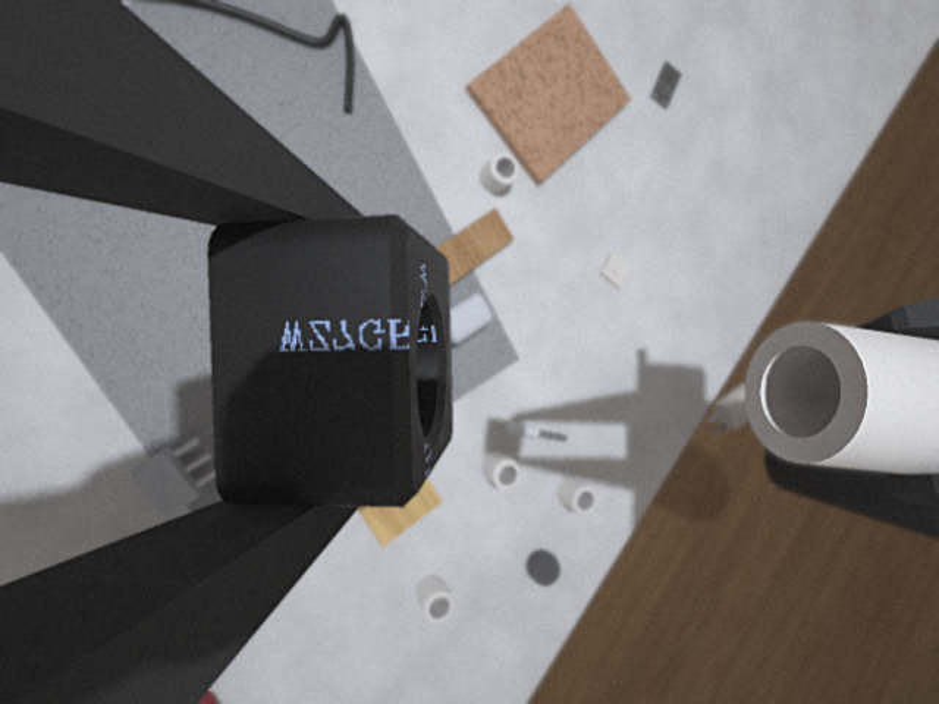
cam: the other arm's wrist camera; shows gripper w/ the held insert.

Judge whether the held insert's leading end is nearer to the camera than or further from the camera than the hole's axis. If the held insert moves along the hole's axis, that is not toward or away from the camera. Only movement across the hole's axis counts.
Further

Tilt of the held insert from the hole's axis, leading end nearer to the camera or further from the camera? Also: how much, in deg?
Nearer, 17°

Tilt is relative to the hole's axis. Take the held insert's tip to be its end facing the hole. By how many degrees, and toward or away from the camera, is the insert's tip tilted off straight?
17 degrees, toward the camera.

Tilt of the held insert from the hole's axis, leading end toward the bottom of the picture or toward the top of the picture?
Up

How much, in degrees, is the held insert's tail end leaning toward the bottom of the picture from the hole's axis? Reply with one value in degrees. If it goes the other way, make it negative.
7
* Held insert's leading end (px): [797, 391]
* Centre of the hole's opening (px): [433, 369]
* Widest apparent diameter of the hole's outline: 136 px
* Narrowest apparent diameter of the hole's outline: 27 px
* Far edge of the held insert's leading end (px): [744, 387]
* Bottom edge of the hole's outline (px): [433, 437]
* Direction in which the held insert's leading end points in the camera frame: [-0.98, -0.13, -0.15]
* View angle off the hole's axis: 79°
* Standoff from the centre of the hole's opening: 62.1 mm
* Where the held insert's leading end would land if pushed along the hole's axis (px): [436, 393]
